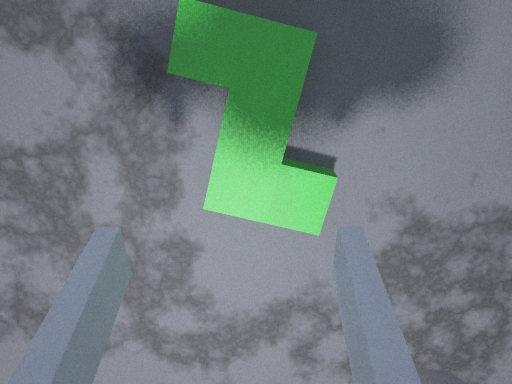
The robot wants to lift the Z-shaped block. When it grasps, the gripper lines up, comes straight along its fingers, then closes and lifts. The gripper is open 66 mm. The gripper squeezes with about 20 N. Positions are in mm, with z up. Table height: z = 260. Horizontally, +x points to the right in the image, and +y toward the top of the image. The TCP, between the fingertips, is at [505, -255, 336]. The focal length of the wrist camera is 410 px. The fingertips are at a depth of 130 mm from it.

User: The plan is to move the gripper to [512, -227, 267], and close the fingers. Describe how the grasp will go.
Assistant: It's held firmly, and lifts cleanly.

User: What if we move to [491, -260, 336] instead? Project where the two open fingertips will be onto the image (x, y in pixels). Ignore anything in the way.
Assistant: [83, 265] and [288, 265]

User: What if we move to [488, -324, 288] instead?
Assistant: [136, 331] and [272, 331]

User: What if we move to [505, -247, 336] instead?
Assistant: [123, 228] and [336, 228]
